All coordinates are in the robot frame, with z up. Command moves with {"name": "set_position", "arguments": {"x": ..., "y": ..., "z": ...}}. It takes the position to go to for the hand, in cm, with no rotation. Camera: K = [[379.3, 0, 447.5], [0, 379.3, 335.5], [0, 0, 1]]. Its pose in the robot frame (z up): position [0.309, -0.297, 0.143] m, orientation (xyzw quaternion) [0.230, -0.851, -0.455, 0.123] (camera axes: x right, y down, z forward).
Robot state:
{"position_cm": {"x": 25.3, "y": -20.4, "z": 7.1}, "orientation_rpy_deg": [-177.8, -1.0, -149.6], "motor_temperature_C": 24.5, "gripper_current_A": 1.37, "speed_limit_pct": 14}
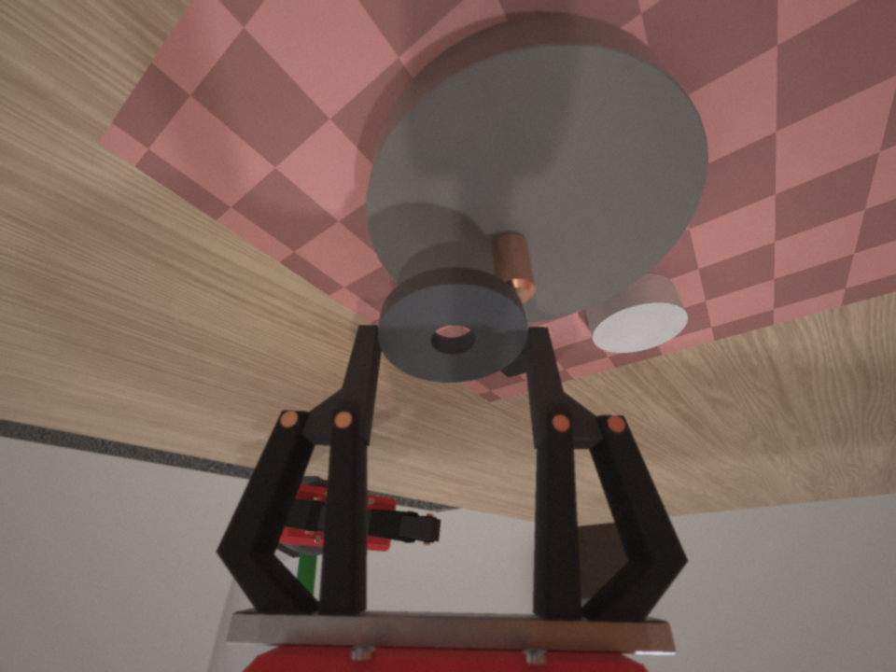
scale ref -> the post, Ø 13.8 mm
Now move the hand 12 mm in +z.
{"name": "set_position", "arguments": {"x": 25.3, "y": -20.4, "z": 8.3}}
